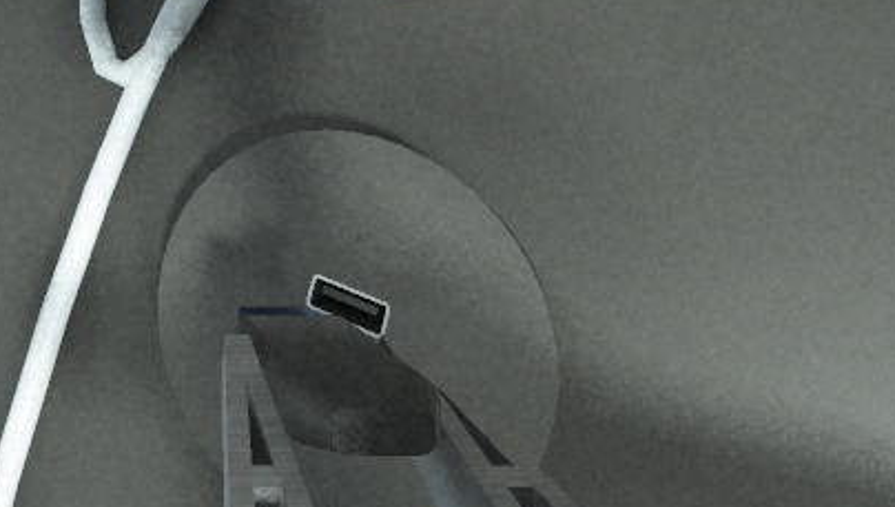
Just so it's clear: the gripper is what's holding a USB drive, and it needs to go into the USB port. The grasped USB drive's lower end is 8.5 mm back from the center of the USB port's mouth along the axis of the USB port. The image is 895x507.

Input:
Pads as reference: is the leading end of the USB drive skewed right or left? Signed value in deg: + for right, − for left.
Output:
0

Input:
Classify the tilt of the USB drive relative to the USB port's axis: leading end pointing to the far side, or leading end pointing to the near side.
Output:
far side

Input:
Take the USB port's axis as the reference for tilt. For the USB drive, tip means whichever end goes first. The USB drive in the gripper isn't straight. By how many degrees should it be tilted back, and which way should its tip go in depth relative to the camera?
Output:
31°, tip toward the camera

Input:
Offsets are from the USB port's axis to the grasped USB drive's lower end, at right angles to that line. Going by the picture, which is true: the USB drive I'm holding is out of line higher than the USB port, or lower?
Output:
lower

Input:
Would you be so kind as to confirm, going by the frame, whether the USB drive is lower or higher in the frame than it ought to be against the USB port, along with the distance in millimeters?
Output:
Lower, 0.9 mm

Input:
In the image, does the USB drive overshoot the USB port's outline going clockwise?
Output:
No.

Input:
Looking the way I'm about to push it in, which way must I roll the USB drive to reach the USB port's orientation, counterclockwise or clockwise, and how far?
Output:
Clockwise, 19°.

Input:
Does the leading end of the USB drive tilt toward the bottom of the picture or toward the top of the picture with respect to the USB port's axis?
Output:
up

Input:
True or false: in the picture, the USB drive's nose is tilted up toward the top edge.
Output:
True

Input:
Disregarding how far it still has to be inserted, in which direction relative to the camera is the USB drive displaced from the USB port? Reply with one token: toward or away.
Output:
away

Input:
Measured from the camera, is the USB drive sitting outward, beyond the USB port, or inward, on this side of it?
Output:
Outward

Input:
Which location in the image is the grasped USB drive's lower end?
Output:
(273, 319)

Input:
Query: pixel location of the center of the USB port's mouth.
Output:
(347, 305)

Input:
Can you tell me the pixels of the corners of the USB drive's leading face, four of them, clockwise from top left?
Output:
(238, 306), (307, 305), (309, 333), (239, 333)

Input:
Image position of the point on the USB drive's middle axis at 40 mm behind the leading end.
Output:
(360, 409)

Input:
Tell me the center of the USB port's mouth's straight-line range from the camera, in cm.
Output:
14.5 cm

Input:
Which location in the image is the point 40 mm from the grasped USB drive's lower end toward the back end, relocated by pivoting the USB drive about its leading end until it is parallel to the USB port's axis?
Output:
(170, 332)

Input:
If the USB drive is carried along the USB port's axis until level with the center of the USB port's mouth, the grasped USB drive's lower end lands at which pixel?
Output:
(289, 317)
